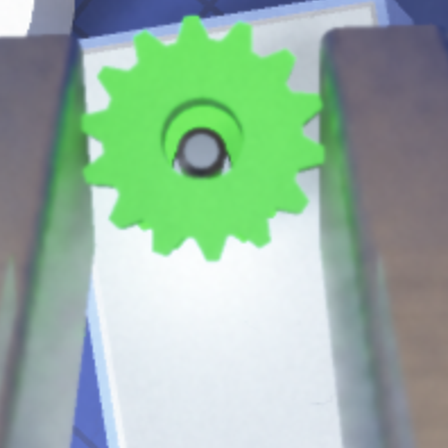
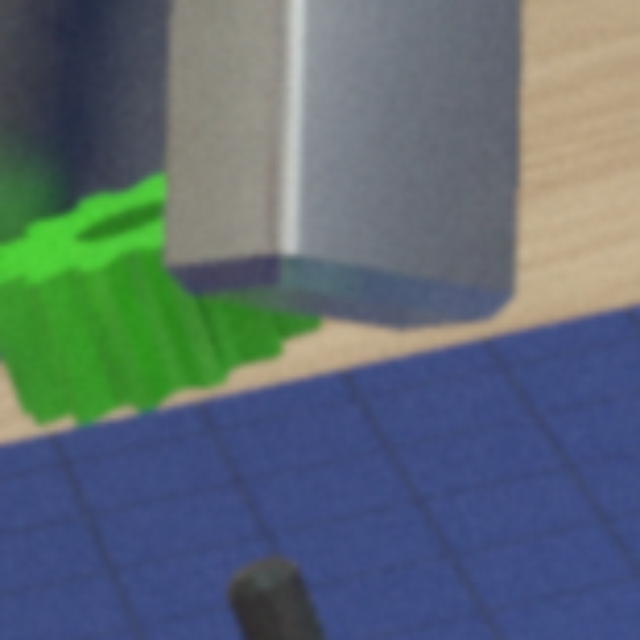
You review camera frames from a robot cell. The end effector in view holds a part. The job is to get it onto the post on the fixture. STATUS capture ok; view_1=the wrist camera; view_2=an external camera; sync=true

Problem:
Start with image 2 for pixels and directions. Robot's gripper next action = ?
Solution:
It's lined up and straight, so guide it straight on.
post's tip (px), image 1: (201, 151)
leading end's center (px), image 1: (204, 145)
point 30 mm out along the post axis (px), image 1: (200, 130)
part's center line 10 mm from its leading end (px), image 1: (201, 138)
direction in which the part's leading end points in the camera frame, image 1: [0.09, 0.08, 0.99]
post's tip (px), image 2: (257, 567)
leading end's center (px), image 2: (178, 360)
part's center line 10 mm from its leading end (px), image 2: (127, 222)
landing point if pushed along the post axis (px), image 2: (257, 565)
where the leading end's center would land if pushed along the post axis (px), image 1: (204, 154)
